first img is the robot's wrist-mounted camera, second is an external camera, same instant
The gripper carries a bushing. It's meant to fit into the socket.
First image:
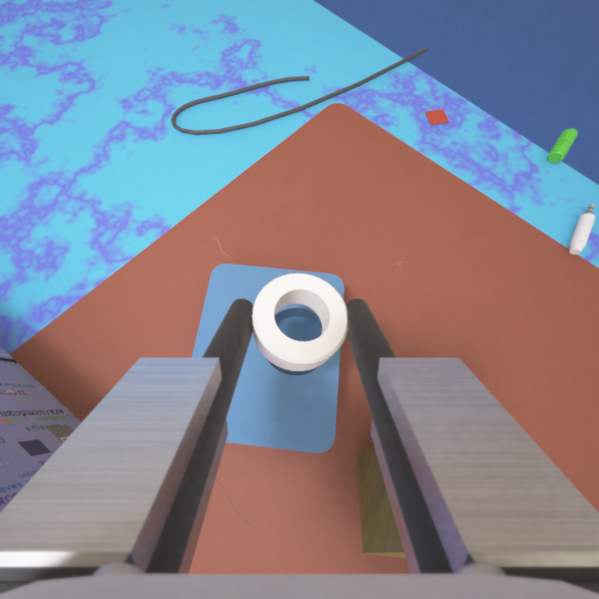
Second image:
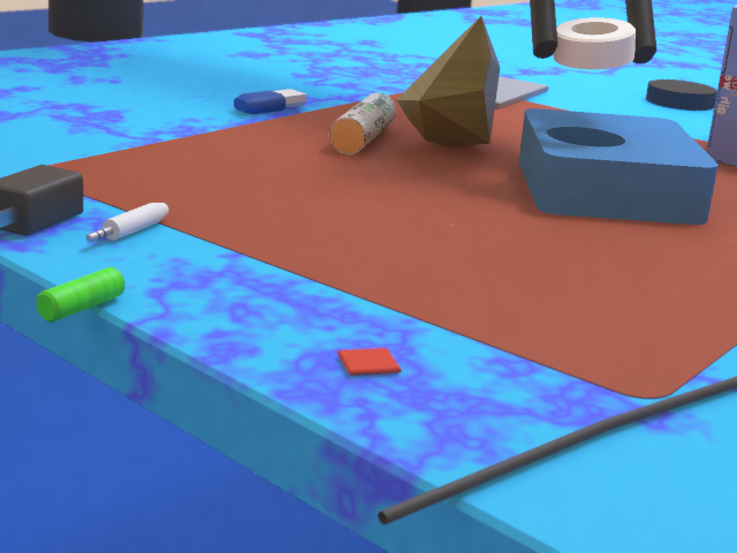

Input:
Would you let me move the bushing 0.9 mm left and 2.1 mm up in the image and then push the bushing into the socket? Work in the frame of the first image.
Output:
Not yet. Tilt the bushing's rear end 8° left and 6° down in the image, pivoting on its leading end. Then make that move, and guide it straight in.
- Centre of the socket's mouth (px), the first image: (296, 340)
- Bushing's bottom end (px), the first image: (297, 326)
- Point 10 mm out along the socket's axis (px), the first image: (295, 336)
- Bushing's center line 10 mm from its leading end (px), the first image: (300, 318)
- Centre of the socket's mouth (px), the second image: (585, 136)
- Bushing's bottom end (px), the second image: (593, 57)
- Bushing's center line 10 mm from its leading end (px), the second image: (594, 37)
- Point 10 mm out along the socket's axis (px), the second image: (588, 117)
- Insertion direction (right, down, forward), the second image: [-0.07, 0.93, 0.36]
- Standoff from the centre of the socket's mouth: 39.8 mm
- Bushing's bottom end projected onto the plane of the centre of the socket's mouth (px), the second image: (582, 135)
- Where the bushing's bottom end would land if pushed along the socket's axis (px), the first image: (297, 343)
